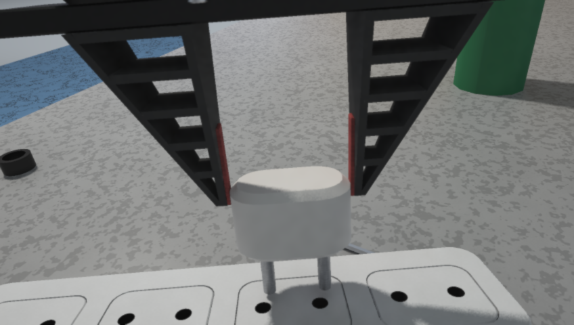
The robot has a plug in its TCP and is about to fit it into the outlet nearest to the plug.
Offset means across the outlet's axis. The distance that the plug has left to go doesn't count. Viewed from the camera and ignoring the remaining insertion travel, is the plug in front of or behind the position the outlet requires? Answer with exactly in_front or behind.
behind
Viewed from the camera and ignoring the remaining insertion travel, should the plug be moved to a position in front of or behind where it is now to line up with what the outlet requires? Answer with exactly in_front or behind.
in_front
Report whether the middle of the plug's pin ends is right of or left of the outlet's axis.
Right
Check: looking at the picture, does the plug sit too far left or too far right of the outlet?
Too far right
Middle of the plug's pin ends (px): [297, 289]
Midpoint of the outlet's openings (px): [291, 305]
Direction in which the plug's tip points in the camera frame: [0.07, 0.94, 0.33]
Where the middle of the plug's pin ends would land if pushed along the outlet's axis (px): [297, 293]
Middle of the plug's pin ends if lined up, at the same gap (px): [291, 301]
